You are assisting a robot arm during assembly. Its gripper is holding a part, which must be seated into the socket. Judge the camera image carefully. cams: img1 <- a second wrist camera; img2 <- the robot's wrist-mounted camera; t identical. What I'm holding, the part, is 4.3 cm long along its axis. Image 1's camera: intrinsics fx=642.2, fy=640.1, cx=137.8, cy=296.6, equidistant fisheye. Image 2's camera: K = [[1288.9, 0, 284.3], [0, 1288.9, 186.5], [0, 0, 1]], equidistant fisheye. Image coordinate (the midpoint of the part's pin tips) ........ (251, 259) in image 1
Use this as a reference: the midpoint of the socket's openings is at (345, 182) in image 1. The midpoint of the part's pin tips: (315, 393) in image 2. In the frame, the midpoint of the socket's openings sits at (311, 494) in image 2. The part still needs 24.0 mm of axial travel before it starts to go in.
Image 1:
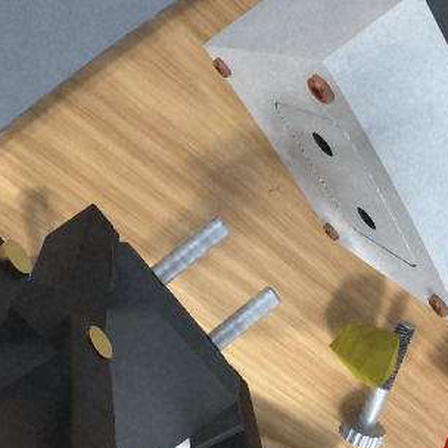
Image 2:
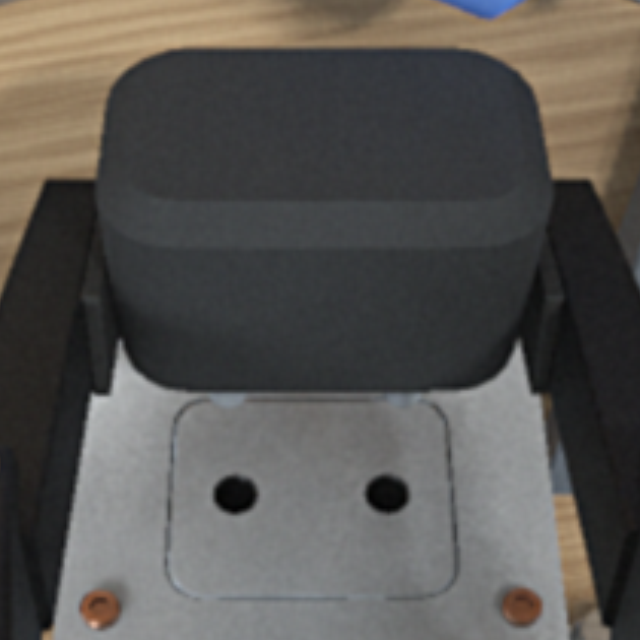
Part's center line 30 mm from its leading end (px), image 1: (128, 357)
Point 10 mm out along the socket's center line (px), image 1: (307, 214)
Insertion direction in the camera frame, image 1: [0.77, -0.63, -0.09]
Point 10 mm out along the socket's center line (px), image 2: (313, 456)
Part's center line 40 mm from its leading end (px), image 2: (323, 145)
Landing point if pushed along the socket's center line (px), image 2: (311, 493)
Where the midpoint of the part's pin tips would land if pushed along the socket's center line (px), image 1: (345, 182)
